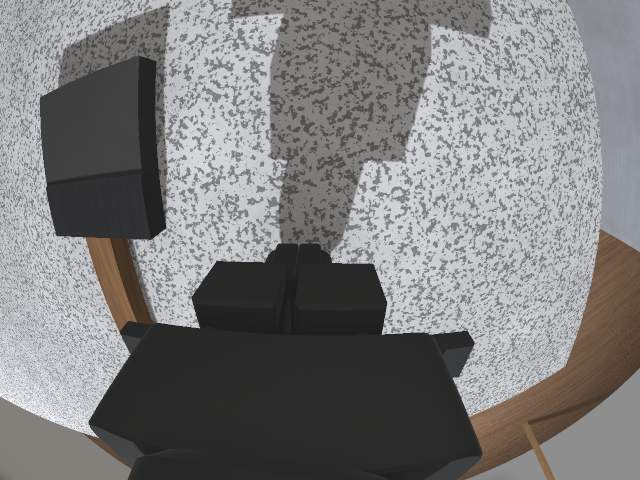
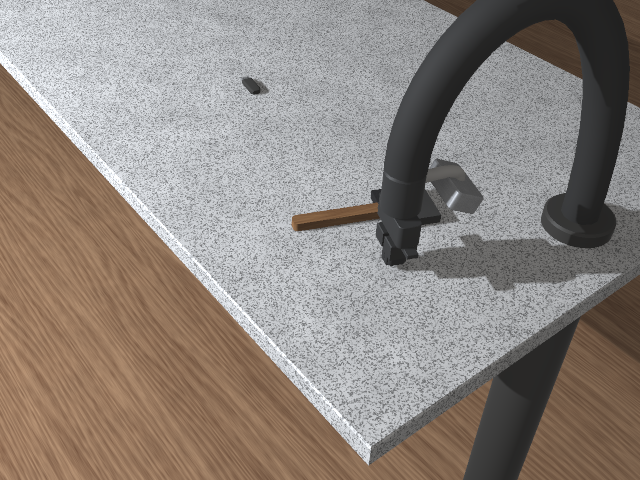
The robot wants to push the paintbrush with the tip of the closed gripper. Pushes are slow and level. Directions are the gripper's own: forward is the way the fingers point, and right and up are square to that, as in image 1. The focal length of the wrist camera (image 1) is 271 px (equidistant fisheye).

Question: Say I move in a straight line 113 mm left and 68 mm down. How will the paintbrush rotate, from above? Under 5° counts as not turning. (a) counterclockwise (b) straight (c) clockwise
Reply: c
